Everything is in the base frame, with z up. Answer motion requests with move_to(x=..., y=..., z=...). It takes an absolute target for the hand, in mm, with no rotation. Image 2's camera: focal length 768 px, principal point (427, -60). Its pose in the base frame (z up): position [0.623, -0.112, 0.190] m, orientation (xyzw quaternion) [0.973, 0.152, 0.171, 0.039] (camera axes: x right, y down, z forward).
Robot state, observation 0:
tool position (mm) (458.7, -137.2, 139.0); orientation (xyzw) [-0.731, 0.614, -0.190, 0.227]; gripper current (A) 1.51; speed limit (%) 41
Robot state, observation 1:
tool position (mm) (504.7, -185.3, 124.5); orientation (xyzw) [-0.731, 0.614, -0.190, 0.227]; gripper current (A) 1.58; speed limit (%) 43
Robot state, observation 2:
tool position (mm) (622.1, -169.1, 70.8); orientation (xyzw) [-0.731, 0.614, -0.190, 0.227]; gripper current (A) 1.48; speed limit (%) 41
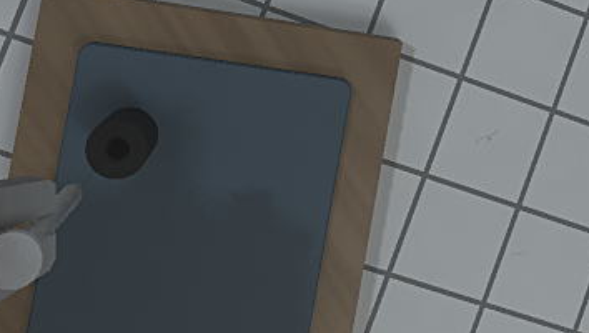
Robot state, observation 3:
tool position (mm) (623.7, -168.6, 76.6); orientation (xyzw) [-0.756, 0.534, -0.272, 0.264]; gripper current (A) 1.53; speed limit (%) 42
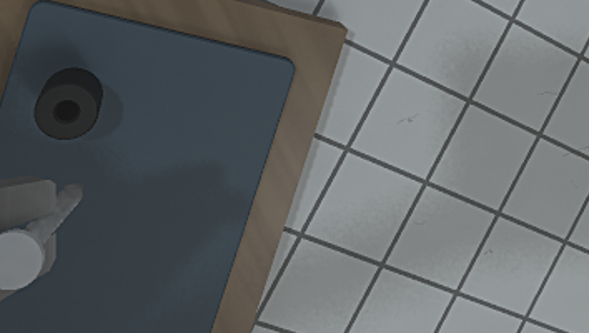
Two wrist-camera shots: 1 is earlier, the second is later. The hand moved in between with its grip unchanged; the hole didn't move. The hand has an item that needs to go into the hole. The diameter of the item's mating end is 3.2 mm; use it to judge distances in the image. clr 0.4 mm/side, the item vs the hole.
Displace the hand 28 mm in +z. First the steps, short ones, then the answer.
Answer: Now at (623.7, -168.6, 76.6)
Move by (0.0, 0.0, 28.0)
x: 623.7 + 0.0 = 623.7
y: -168.6 + 0.0 = -168.6
z: 76.6 + 28.0 = 104.6
=> move_to(x=623.7, y=-168.6, z=104.6)
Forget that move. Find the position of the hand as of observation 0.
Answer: (458.7, -137.2, 139.0)
